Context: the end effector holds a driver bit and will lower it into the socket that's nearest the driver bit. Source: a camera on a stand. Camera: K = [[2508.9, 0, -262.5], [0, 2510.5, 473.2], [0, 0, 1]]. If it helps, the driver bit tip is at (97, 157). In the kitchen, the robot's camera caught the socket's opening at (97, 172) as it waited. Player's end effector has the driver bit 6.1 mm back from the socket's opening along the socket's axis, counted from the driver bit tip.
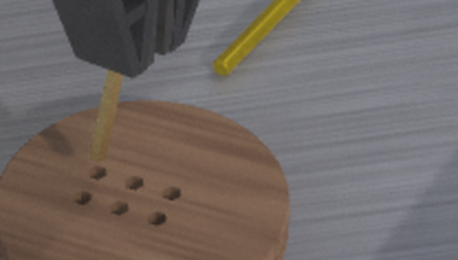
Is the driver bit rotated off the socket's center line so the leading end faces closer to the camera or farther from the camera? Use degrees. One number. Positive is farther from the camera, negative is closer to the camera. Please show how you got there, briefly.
If it were straight, the driver bit would be seen about 45° from end-on
It's seen about 54° from end-on
Its upper end leans 54 - 45 = 9° farther from the camera, so its leading end points closer to the camera
Answer: -9
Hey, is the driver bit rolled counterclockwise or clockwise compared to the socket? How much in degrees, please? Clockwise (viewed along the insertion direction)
Hard to tell from this view: probably between 45 degrees clockwise and 5 degrees clockwise. A closer look or another angle would help.
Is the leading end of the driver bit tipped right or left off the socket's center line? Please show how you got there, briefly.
Leading end at (97, 157)
10 mm back along its center line: (107, 112)
If it were straight, that would be at (96, 117)
The difference has a component of 11.1 px right
At about 5.67 px/mm, that's 11.1 / 5.67 = 2.0 mm
Its upper end leans asin(2.0 / 10) = 12° that way, so its leading end points left
Answer: left
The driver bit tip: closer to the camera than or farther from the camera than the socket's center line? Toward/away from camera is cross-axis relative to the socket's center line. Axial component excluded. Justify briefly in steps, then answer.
Leading end at (97, 157), socket at (97, 172)
Gap along the axis ≈ 6.1 mm
Pushed straight in, it lands at (98, 181)
Its miss has a component of 8.8 px closer to the camera
Scale that way ≈ 3.89 px/mm
Offset = 8.8 / 3.89 = 2.3 mm
Answer: closer
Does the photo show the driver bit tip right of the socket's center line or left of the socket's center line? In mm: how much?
0.2 mm right
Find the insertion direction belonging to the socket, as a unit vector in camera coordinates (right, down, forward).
[0.14, 0.62, 0.77]
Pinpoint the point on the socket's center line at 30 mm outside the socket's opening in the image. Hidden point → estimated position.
(92, 50)
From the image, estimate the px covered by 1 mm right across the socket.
5.5
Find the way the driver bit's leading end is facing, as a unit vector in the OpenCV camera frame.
[-0.06, 0.71, 0.70]
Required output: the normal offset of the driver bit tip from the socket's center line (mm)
2.3
